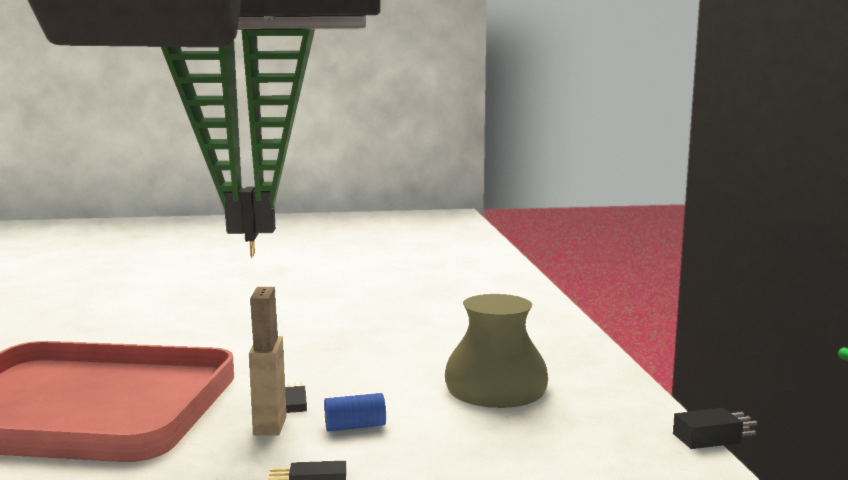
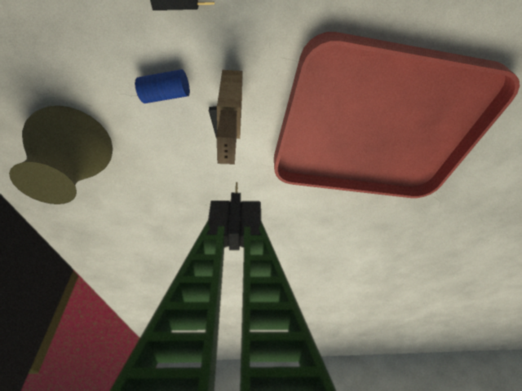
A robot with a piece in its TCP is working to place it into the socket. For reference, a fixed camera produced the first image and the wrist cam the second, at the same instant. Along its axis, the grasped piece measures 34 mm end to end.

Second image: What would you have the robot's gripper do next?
Shift the piece 7 mm left and 11 mm toward the camera. Then slide it straight in.
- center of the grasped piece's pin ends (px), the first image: x=253, y=256
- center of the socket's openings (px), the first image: x=262, y=292
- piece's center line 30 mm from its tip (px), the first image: x=248, y=197
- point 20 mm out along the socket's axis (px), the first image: x=260, y=253
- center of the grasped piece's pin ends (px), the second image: x=236, y=188
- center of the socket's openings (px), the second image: x=225, y=151
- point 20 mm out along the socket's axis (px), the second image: x=223, y=176
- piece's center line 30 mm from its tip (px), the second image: x=234, y=234
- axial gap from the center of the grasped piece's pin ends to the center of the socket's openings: 15 mm
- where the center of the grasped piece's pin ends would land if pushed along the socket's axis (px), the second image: x=237, y=170
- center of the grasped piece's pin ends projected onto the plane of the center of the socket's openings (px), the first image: x=254, y=283
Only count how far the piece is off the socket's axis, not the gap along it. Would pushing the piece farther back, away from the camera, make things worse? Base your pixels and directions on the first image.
Yes
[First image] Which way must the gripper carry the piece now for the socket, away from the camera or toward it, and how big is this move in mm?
Toward the camera, 13 mm.
